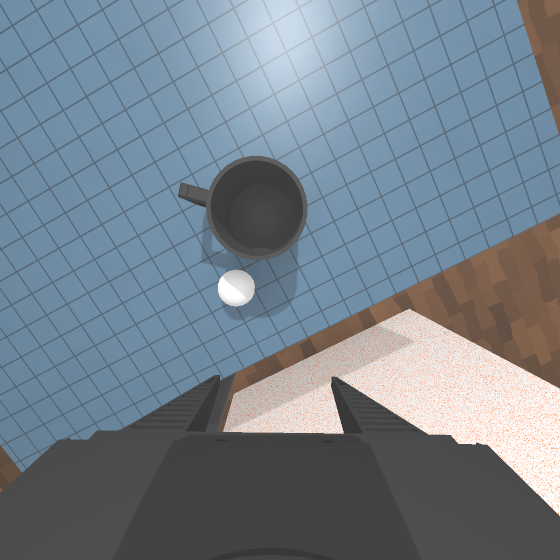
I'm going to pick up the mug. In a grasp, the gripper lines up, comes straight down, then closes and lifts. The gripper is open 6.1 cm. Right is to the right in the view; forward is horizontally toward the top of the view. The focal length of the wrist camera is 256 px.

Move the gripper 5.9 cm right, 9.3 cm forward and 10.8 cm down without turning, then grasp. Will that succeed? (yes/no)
no
